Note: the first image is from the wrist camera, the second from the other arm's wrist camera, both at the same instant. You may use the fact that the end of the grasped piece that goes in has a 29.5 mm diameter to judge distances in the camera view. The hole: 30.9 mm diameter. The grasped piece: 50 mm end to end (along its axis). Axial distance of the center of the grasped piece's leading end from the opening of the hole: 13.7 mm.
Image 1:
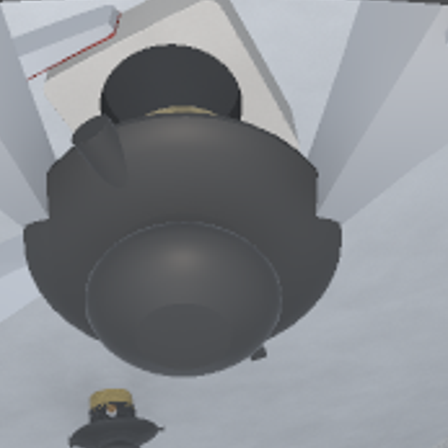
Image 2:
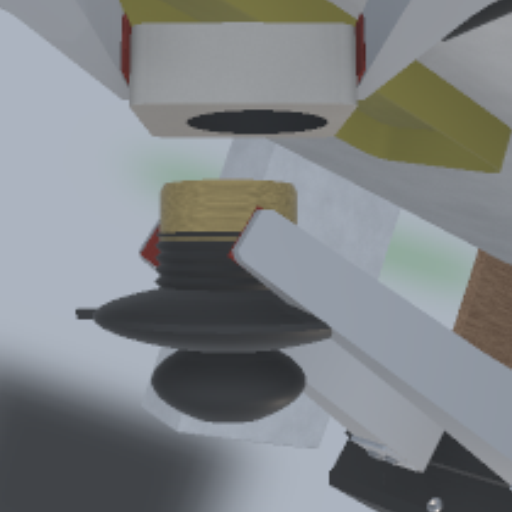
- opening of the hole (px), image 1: (171, 107)
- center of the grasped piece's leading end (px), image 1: (182, 164)
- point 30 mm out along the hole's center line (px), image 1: (170, 187)
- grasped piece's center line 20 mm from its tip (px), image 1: (182, 223)
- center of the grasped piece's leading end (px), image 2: (228, 185)
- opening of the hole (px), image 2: (257, 123)
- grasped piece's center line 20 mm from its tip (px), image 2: (228, 279)
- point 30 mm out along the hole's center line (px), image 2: (257, 261)
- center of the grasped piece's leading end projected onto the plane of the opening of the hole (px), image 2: (228, 122)
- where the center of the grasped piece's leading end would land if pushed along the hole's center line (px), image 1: (181, 129)

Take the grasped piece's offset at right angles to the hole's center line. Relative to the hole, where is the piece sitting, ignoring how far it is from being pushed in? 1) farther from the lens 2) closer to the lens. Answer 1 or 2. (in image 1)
1

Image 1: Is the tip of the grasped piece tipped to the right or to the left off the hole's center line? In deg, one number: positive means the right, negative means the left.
0.0

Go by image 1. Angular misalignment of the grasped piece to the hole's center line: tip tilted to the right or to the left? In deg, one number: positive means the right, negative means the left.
0.0
